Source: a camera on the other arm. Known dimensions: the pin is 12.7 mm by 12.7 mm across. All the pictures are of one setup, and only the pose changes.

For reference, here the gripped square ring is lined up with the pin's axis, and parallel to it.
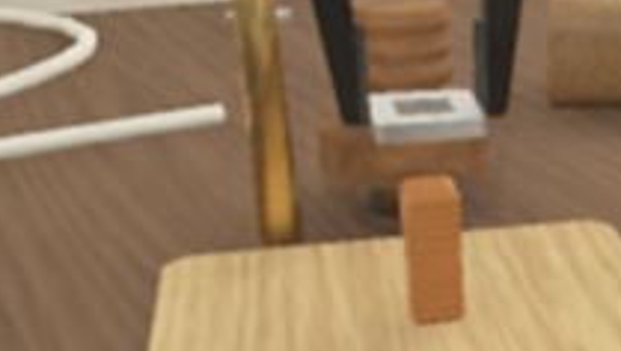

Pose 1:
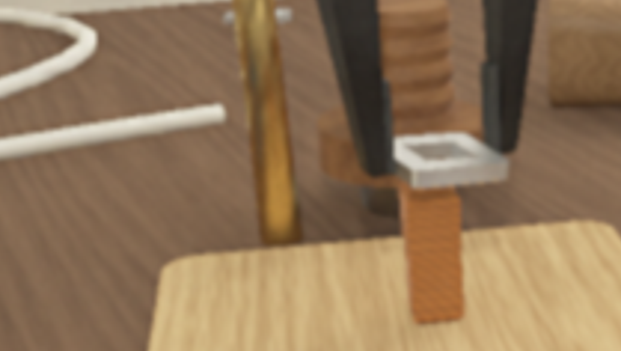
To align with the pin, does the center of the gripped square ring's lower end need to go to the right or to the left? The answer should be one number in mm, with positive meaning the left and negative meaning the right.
2.8
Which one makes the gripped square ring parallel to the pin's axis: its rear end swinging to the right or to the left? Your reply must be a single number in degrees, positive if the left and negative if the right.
5.0
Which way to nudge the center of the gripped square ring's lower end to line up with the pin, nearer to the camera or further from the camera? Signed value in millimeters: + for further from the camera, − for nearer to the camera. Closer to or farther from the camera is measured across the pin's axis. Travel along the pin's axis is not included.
0.7
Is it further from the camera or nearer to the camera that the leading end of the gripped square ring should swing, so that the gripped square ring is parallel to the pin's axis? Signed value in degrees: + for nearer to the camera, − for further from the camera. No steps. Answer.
-1.2
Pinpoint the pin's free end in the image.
[428, 183]
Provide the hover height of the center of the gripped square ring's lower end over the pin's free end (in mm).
3.7 mm

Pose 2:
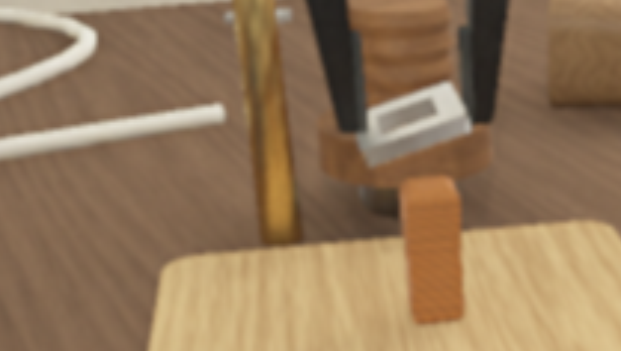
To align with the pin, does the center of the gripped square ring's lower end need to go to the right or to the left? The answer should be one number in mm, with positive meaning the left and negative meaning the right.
-2.7
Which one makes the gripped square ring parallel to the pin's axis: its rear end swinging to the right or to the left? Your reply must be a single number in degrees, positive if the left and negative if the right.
-16.4
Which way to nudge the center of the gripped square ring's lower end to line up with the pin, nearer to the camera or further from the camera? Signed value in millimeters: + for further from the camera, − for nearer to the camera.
4.6
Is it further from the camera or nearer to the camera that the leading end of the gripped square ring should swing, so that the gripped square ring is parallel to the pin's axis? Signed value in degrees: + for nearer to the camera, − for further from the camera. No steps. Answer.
3.7
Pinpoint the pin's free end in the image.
[428, 183]
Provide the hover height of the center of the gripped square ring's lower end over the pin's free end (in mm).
14.1 mm

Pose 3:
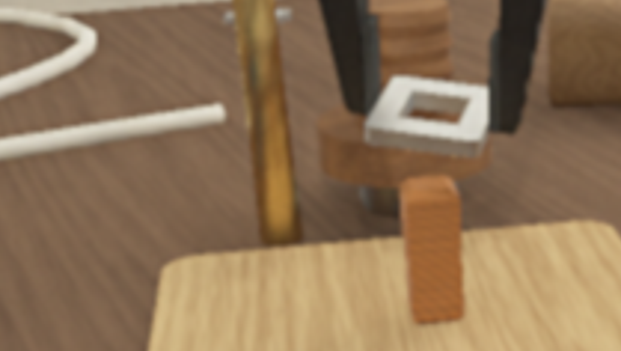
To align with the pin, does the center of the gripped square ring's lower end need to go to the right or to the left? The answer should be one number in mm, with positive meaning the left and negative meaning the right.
2.3
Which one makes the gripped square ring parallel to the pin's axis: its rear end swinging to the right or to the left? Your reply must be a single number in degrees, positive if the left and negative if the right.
2.1
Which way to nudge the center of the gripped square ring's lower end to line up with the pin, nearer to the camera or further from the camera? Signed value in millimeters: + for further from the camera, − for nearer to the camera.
15.0
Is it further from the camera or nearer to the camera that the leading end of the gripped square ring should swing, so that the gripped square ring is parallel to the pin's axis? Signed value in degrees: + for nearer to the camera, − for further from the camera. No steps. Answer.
11.8
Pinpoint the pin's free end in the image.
[428, 183]
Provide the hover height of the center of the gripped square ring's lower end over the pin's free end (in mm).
18.7 mm

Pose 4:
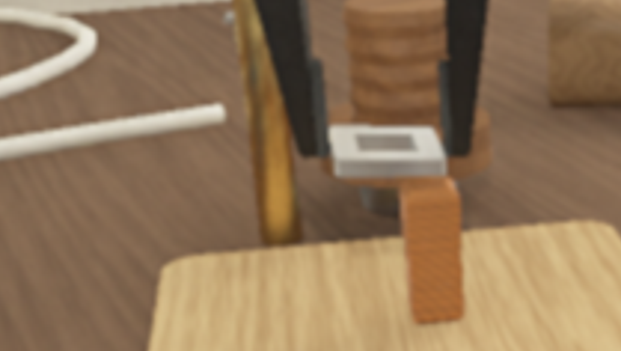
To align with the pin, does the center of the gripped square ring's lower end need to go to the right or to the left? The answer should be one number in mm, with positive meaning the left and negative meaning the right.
-9.6
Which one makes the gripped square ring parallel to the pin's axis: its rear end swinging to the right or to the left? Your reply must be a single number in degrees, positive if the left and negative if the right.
4.3
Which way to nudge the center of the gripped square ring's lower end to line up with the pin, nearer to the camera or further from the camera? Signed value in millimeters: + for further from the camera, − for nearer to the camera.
0.3
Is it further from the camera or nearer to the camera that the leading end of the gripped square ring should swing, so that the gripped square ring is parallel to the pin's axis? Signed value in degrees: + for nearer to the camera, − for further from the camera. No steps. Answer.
-0.4
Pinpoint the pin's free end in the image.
[428, 183]
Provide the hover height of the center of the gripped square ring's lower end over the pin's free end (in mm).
6.2 mm

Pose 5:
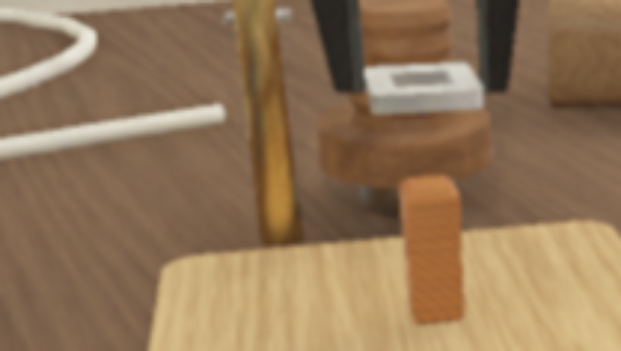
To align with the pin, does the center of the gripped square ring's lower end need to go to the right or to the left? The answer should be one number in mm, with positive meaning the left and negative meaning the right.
-0.1
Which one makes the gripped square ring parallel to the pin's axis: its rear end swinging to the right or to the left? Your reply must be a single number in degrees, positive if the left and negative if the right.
0.1
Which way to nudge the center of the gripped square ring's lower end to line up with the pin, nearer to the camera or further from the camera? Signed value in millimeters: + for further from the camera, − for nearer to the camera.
0.0
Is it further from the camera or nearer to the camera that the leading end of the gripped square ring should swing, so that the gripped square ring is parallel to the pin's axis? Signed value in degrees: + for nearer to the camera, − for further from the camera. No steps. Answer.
-0.2
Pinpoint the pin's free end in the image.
[428, 183]
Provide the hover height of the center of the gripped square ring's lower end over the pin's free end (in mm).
21.0 mm

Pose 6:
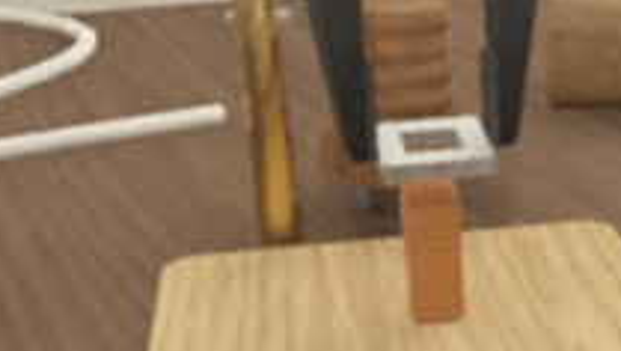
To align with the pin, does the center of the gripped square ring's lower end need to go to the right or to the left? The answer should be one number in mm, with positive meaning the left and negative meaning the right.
1.3
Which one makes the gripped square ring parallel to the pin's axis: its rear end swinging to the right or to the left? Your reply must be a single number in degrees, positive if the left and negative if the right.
-0.5
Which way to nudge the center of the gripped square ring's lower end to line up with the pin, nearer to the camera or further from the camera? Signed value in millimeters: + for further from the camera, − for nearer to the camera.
9.5
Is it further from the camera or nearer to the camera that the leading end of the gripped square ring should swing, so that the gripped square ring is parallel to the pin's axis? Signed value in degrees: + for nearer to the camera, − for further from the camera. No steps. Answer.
4.5
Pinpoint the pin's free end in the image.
[428, 183]
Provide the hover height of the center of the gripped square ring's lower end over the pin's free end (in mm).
9.3 mm

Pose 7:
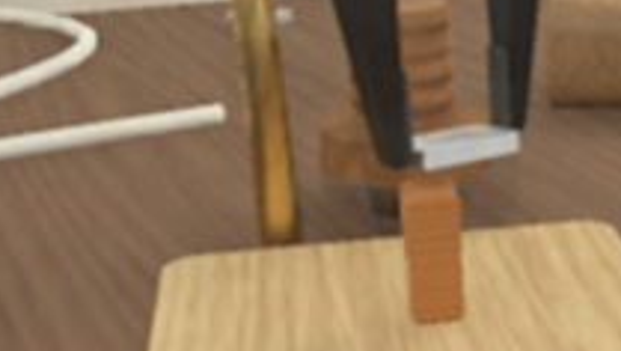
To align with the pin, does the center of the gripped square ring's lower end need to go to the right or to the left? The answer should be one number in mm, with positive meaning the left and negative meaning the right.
6.6
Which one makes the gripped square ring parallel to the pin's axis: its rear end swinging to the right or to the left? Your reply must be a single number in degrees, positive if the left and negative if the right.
-6.4
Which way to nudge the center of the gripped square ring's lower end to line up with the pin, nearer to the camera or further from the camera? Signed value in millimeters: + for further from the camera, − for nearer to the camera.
-3.1
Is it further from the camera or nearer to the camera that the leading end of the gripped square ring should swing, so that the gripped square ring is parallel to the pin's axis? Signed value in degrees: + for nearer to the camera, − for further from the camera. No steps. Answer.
-9.4
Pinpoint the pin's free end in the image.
[428, 183]
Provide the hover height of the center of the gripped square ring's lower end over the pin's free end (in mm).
5.6 mm
